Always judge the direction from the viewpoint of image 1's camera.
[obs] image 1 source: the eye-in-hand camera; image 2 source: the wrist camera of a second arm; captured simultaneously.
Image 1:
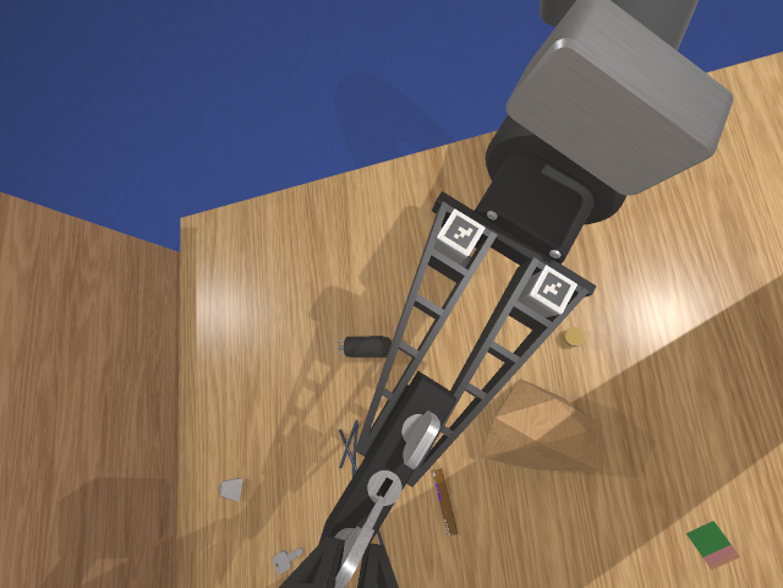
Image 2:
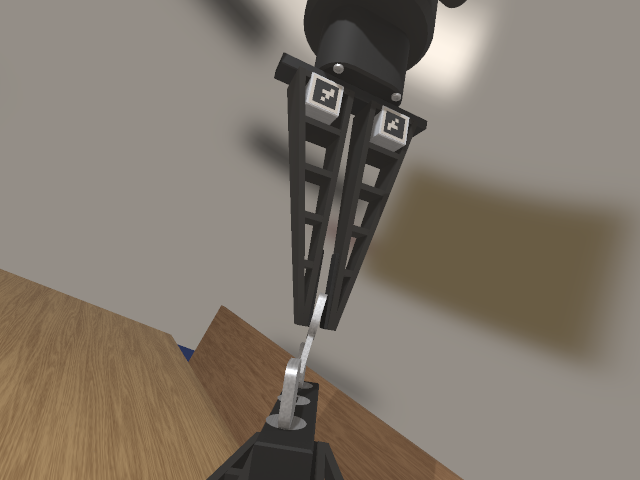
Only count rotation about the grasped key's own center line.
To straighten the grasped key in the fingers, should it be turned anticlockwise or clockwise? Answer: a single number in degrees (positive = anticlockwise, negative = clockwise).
20
